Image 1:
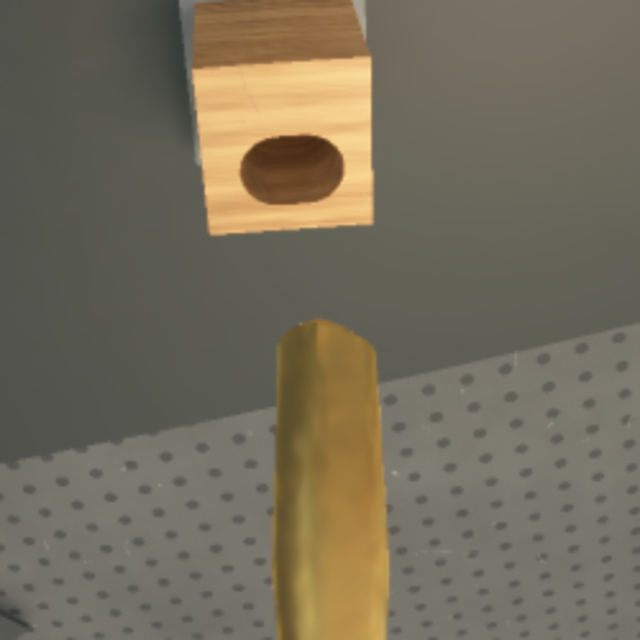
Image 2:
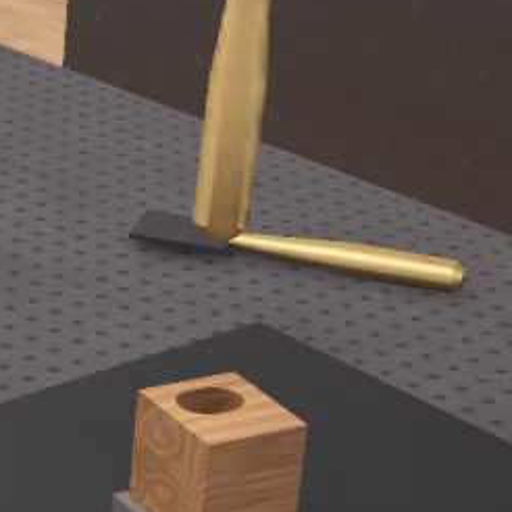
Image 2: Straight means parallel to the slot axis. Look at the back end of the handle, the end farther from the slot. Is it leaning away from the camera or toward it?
Away
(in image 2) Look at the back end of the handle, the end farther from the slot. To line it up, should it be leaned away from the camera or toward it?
Toward it
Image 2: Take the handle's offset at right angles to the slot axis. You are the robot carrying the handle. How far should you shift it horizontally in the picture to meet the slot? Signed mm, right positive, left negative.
+2.4 mm
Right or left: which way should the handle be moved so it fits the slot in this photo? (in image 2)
right
